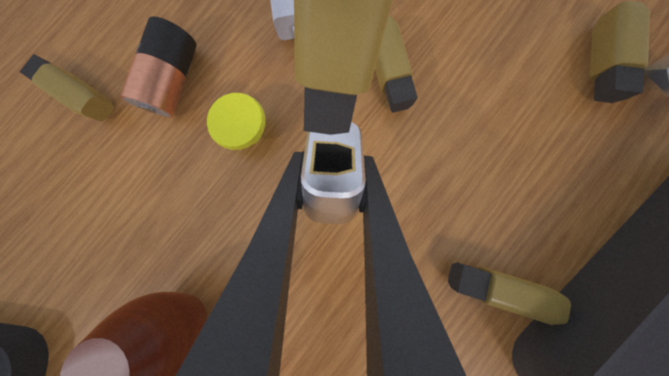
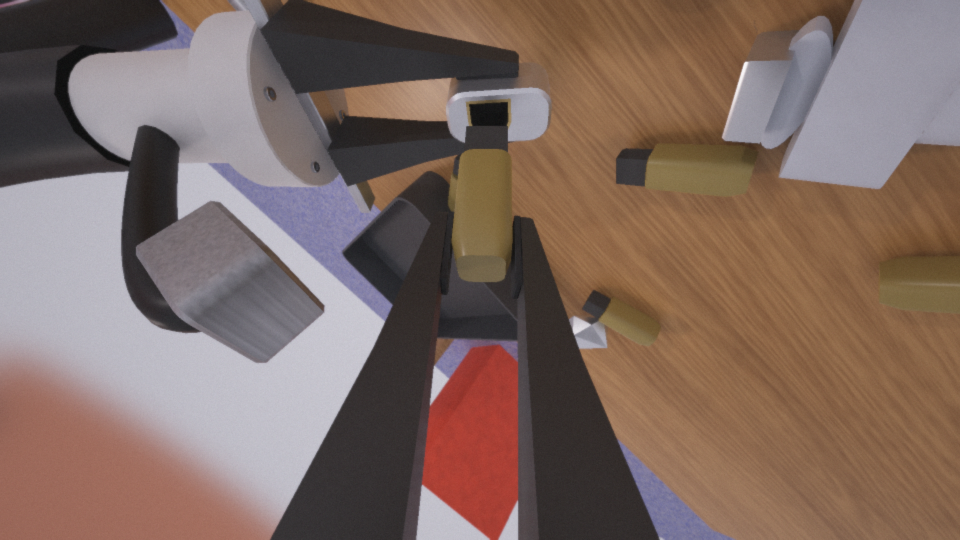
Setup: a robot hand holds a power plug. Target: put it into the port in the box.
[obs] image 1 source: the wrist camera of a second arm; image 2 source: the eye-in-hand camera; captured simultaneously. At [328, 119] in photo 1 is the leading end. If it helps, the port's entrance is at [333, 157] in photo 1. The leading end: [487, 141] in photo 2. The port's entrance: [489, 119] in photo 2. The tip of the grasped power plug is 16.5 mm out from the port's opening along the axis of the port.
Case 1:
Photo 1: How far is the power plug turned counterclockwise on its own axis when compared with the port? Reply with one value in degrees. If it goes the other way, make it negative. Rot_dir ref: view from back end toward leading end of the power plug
-3

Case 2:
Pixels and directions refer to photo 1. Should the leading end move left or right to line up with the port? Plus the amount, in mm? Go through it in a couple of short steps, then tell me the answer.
Leading end at [328, 119], port at [333, 157]
Gap along the axis ≈ 16.5 mm
Pushed straight in, it lands at [326, 157]
Its miss has a component of 6.9 px left
Scale that way ≈ 2.76 px/mm
Offset = 6.9 / 2.76 = 2.5 mm
Final answer: 2.5 mm right

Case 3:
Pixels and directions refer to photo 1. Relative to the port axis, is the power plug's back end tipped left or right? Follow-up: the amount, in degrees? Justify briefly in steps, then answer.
Leading end at [328, 119]
20 mm back along its center line: [336, 51]
If it were straight, that would be at [331, 50]
The difference has a component of 4.9 px right
At about 4.17 px/mm, that's 4.9 / 4.17 = 1.2 mm
Its back end leans asin(1.2 / 20) = 3° that way, so its leading end points left
Final answer: 3° right
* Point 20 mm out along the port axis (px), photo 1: [337, 110]
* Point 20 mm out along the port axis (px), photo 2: [488, 153]
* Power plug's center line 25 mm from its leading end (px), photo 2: [484, 195]
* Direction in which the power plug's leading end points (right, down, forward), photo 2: [0.05, -0.87, 0.50]
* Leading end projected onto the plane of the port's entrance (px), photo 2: [488, 113]
